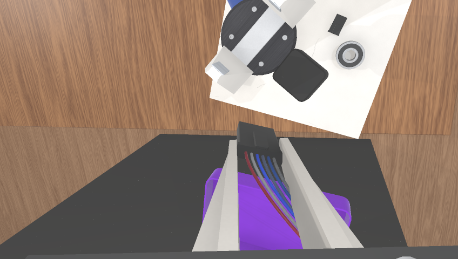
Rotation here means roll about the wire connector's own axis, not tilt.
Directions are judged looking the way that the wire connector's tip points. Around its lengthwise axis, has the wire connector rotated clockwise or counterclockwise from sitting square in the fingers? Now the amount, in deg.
clockwise, 15 degrees
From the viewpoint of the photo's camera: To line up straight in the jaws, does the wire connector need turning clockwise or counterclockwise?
counterclockwise
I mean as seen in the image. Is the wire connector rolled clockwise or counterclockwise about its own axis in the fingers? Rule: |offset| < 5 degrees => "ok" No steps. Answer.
clockwise
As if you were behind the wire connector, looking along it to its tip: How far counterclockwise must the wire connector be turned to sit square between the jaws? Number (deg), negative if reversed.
15
